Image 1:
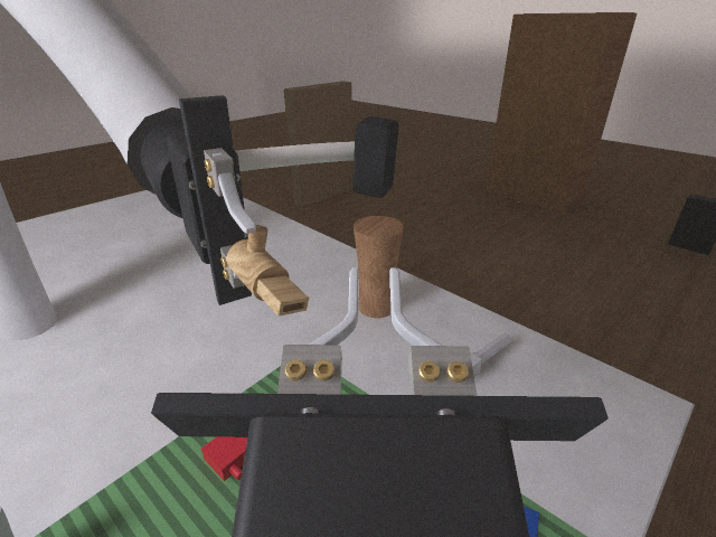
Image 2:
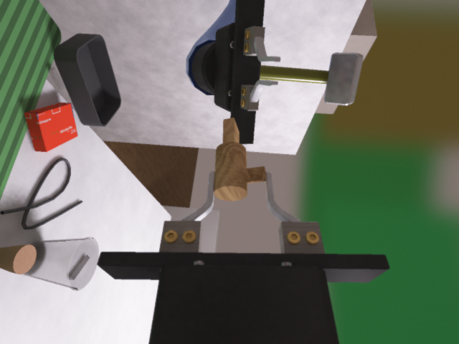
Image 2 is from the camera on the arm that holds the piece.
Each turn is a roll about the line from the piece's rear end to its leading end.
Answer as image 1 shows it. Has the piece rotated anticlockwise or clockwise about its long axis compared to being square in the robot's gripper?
clockwise
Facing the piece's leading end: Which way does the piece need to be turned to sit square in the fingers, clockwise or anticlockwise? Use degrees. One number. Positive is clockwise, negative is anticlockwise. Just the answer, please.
-14
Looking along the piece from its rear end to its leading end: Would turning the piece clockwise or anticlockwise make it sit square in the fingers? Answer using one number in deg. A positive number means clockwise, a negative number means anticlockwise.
14
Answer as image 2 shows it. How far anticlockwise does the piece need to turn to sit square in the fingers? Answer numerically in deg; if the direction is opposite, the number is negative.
-14
